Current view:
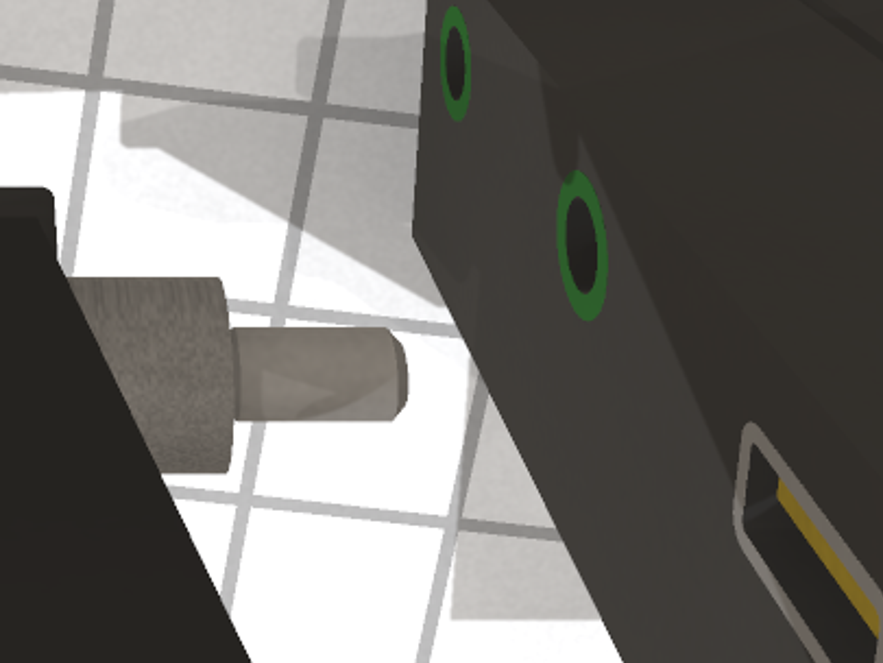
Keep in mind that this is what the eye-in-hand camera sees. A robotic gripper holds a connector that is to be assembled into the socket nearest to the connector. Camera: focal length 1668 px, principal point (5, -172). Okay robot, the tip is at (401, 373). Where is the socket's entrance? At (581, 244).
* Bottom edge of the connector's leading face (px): (403, 407)
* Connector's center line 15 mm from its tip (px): (155, 373)
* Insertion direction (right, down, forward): [1.00, 0.00, 0.00]
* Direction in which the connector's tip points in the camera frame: [1.00, 0.00, 0.00]
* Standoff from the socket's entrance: 12.3 mm
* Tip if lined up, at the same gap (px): (386, 244)
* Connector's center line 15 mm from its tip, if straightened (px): (155, 373)
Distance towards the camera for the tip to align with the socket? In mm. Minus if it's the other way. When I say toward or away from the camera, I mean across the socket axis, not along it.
-1.7
